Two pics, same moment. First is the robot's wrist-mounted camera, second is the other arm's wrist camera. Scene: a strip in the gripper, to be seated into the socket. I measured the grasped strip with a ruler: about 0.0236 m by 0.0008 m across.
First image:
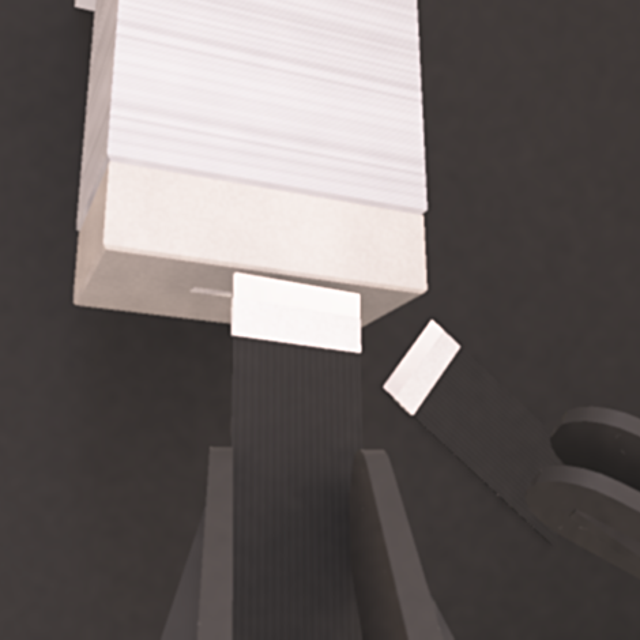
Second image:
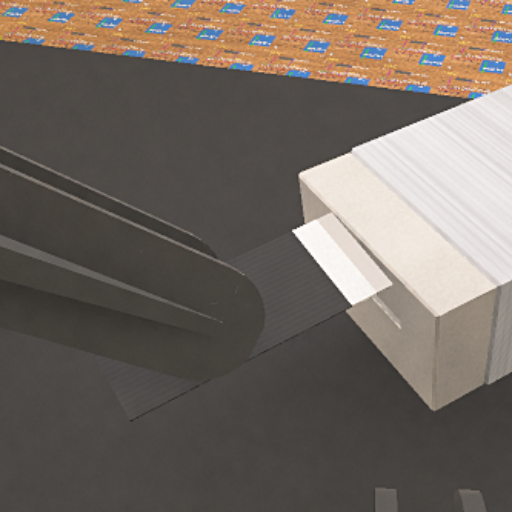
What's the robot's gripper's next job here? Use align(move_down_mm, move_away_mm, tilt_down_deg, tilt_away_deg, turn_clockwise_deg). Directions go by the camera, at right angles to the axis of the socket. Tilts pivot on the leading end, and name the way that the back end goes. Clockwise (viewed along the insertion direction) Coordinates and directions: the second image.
align(9.3, 11.7, -2, 0, -8)
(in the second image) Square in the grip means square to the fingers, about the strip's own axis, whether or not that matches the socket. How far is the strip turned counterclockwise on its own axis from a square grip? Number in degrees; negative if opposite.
-26
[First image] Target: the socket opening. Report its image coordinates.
[259, 298]
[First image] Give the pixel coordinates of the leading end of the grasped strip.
[298, 284]
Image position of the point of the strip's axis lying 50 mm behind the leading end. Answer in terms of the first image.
[299, 609]
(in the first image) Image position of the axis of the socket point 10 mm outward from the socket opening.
[258, 352]
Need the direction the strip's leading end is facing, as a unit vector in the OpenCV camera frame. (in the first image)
[0.02, -0.96, 0.27]
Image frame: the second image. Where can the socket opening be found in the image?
[369, 291]
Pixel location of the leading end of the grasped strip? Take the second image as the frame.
[361, 248]
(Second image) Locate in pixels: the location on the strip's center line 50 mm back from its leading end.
[143, 355]
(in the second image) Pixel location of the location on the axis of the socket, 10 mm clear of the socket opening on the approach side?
[331, 309]
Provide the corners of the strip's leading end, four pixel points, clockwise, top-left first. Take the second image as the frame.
[332, 212], [392, 283], [392, 285], [332, 215]
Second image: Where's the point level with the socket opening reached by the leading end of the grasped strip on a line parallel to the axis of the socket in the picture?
[369, 244]
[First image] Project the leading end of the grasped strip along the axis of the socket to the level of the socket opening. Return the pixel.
[298, 272]
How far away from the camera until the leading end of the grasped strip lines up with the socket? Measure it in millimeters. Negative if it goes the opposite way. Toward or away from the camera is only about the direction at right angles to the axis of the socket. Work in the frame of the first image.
13.4
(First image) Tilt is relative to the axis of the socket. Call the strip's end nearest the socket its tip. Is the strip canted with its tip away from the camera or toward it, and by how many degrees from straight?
Tip toward the camera, 2°
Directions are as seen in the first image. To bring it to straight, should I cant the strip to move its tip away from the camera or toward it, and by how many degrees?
Tip away from the camera, 2°
